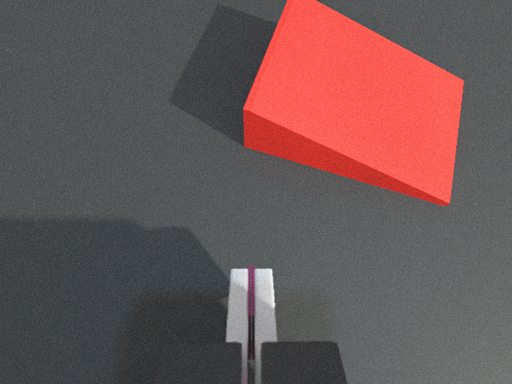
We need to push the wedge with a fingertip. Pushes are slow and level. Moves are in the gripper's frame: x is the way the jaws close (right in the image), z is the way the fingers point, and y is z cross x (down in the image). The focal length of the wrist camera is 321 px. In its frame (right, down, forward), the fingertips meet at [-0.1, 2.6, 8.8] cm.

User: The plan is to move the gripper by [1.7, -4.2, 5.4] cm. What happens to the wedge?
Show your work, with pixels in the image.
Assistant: The push goes from [251, 288] to [301, 85].
In the image, it goes mostly up.
The center of mass is at [338, 95]. Projected to the push's height, it's at [342, 85].
The push's line passes left of the center of mass.
Pushing up, left of the center of mass, turns it clockwise.
Answer: It slides, and turns clockwise by about 20° (seen from above).
